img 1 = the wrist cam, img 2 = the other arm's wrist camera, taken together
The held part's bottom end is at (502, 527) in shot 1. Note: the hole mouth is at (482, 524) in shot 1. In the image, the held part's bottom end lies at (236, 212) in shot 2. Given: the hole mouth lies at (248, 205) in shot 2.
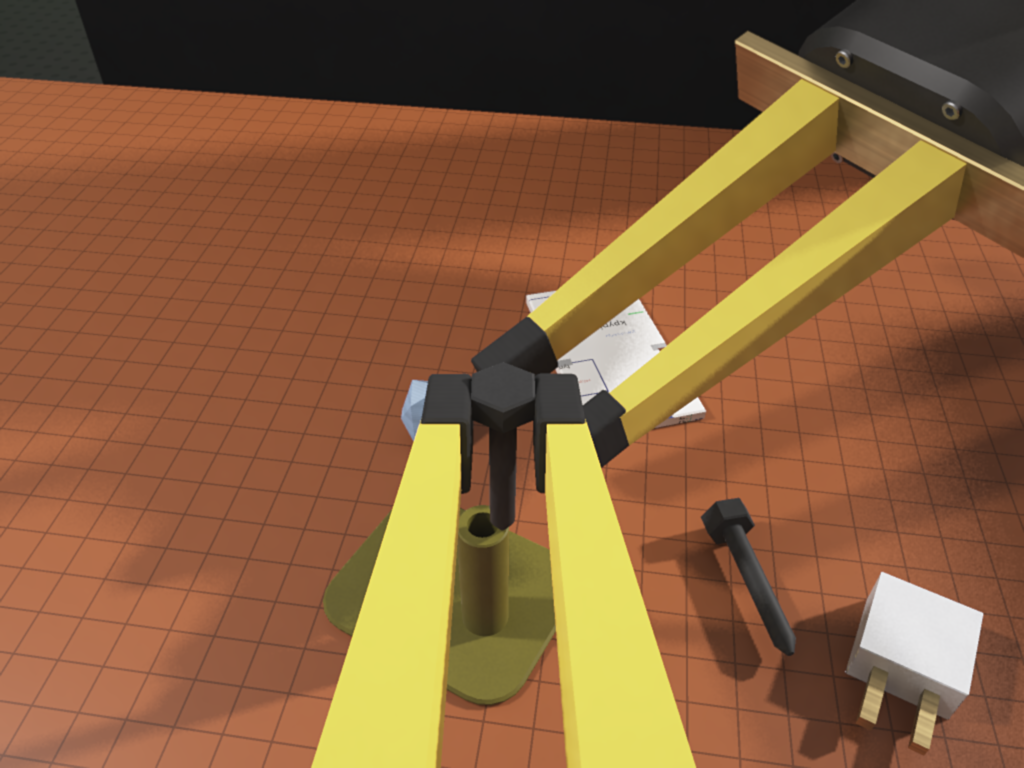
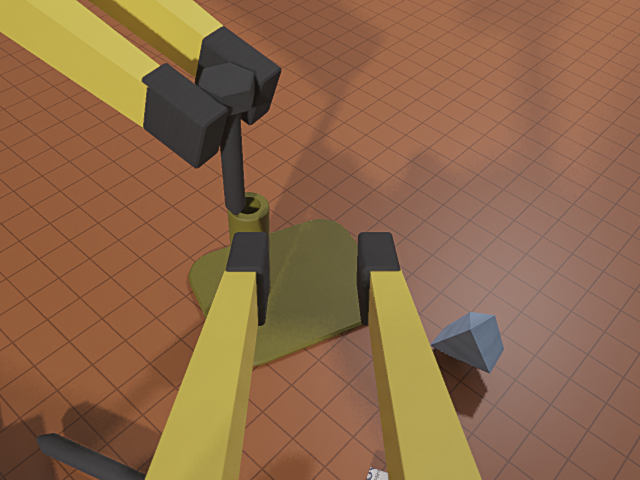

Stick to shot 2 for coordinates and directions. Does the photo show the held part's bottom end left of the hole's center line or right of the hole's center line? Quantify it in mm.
4 mm left
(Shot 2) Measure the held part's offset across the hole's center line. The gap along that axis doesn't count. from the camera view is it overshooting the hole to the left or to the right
to the left
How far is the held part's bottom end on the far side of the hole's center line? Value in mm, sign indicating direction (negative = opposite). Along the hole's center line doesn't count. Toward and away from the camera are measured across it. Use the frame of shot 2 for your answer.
-3
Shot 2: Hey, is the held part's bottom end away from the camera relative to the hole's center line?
No
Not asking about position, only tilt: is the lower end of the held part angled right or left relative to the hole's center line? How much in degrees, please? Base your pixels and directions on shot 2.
0°
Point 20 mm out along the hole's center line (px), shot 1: (481, 468)
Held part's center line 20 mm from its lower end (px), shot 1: (502, 470)
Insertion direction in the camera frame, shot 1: [-0.01, 0.73, 0.69]
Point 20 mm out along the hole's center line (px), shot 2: (245, 152)
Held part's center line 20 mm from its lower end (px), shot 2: (232, 159)
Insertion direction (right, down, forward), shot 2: [-0.04, 0.68, 0.73]
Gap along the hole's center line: 0 mm
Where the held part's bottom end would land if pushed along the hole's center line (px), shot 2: (236, 213)
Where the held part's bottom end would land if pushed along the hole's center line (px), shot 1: (502, 527)
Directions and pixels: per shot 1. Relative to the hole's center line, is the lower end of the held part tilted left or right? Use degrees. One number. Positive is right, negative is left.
0
